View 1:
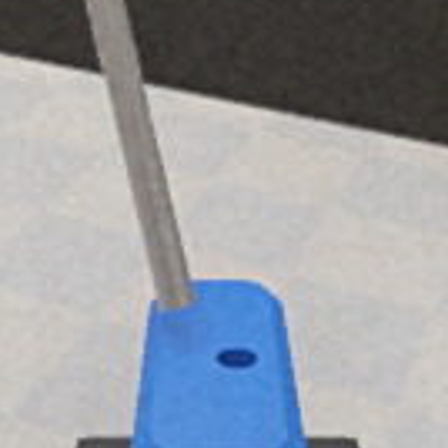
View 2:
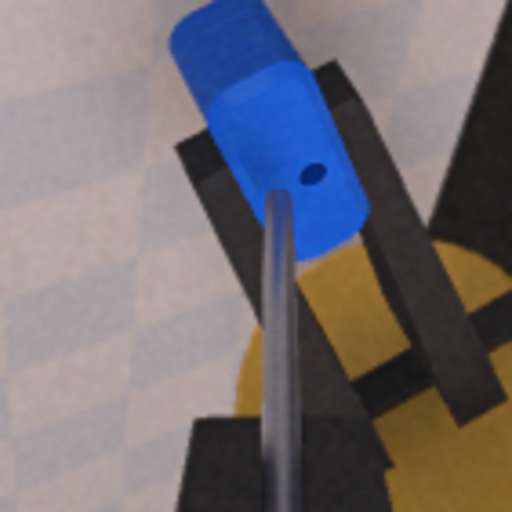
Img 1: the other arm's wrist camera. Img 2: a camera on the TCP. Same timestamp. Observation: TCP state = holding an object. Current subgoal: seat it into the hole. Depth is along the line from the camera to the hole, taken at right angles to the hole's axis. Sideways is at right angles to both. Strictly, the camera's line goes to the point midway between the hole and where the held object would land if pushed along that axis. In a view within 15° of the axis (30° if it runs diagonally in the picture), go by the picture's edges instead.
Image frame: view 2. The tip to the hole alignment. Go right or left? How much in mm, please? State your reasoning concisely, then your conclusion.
Tip at [278, 200], hole at [313, 174]
Gap along the axis ≈ 4.3 mm
Pushed straight in, it lands at [268, 181]
Its miss has a component of 42.3 px left
Scale that way ≈ 6.71 px/mm
Offset = 42.3 / 6.71 = 6.3 mm
So: 6.3 mm right
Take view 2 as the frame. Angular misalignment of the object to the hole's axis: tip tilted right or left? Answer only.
right
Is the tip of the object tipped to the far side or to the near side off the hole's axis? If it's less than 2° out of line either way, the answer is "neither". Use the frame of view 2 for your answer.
far side
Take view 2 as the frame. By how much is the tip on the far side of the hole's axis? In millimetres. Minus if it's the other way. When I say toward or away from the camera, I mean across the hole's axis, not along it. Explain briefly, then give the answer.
View 2: tip at [278, 200], hole at [313, 174]
View 1: tip at [178, 307], hole at [237, 358]
Let g be the gap along the axis, d the offset away from view 2's camera, and s the offset to the right in view 2
s ≈ -6.3 mm
In view 2 it looks 0.7 mm out along the axis: 0.75 g + 0.66 d + 0.02 s = 0.7
In view 1 it looks 5.3 mm out along the axis: 0.88 g - 0.47 d + 0.03 s = 5.3
Solving: g = 4.3 mm, d = -3.6 mm
So: -3.6
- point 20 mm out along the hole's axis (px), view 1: [238, 180]
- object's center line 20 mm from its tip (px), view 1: [135, 130]
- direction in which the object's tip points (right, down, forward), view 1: [0.24, 0.96, -0.16]
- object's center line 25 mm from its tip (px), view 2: [280, 304]
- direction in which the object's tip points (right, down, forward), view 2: [-0.02, -0.35, 0.94]
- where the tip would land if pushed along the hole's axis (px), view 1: [178, 342]
